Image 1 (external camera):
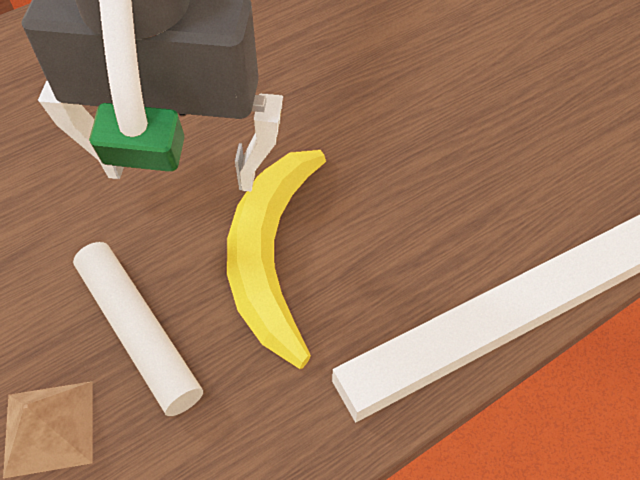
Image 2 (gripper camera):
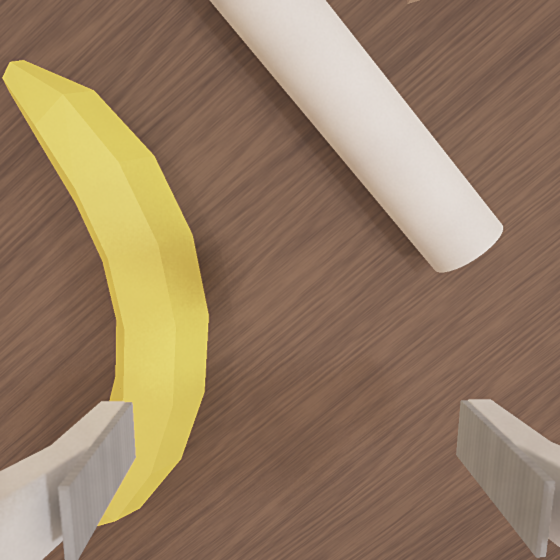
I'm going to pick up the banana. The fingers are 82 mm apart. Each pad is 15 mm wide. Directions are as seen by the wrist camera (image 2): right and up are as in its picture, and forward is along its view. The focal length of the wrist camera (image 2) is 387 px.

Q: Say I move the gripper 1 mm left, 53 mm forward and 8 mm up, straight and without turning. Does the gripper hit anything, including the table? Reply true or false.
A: true
